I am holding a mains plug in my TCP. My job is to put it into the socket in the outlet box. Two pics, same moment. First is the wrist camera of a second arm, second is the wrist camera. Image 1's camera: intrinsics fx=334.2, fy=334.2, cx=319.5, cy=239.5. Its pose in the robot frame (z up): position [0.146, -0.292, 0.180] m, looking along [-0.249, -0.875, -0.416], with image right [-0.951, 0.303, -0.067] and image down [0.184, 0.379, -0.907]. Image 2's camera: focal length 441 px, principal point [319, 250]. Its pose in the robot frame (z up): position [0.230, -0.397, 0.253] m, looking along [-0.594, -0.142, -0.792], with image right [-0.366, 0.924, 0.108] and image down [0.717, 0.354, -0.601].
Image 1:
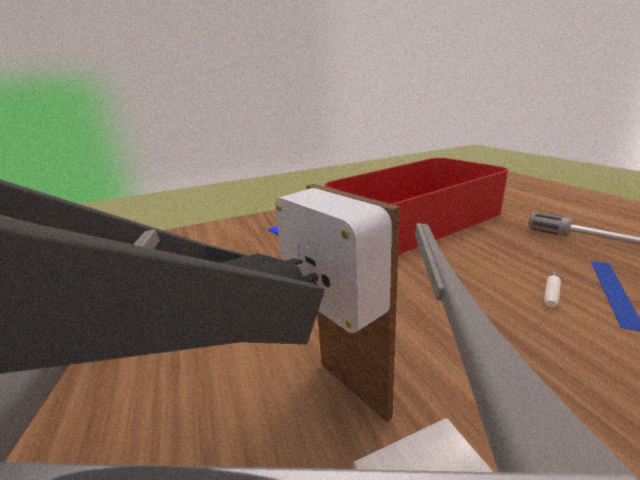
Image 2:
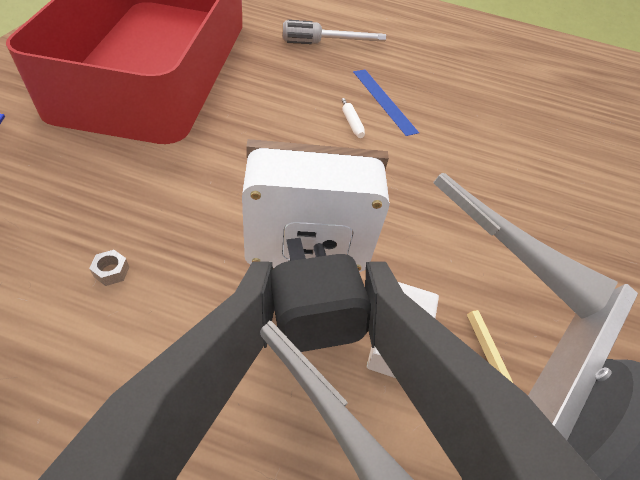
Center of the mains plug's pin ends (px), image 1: [306, 274]
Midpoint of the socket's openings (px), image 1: [317, 276]
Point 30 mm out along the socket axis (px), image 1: [264, 302]
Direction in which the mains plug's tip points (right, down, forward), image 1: [0.65, -0.17, 0.74]
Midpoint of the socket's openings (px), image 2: [316, 243]
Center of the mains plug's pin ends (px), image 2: [305, 248]
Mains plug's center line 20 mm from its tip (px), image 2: [313, 279]
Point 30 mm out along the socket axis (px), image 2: [316, 301]
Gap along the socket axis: 3.1 mm
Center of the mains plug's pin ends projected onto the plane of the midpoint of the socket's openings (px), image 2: [305, 242]
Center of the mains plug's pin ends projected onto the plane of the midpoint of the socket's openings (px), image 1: [311, 272]

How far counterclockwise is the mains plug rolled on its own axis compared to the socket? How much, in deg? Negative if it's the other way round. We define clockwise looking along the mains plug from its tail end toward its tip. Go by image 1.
6

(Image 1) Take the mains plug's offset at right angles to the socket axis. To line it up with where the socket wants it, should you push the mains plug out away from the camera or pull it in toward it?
Pull in

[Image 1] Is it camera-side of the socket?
No.

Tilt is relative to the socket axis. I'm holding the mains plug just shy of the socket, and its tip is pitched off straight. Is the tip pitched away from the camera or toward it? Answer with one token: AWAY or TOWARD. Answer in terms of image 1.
AWAY

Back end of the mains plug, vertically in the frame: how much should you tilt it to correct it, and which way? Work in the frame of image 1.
3°, down
